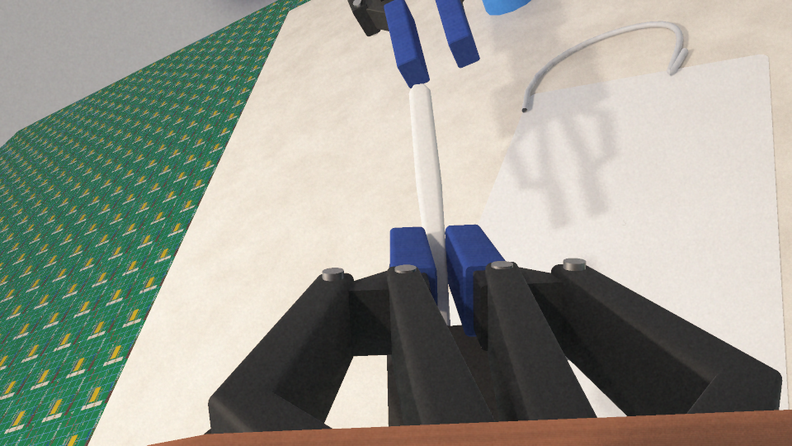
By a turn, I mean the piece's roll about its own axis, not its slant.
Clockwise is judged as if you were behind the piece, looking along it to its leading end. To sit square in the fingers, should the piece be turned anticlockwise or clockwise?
clockwise
